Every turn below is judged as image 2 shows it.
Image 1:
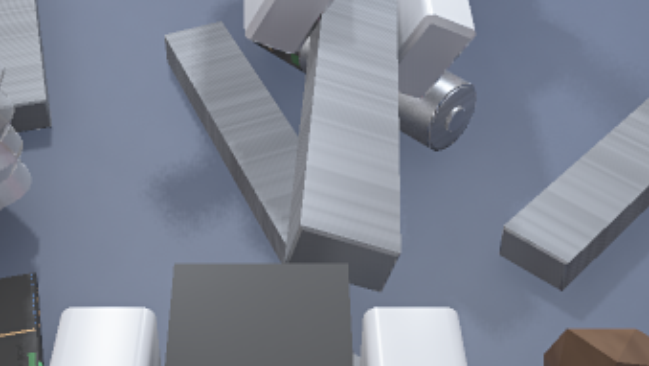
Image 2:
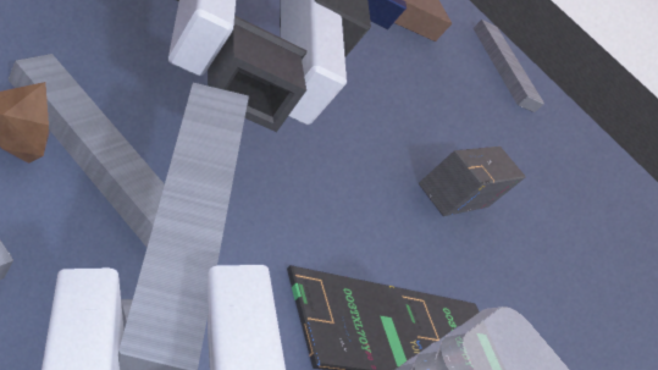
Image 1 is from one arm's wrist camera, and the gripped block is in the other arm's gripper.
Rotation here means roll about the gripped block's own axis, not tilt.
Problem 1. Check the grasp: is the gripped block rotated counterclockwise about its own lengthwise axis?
no

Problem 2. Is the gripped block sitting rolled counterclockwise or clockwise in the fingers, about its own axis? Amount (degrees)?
clockwise, 9°
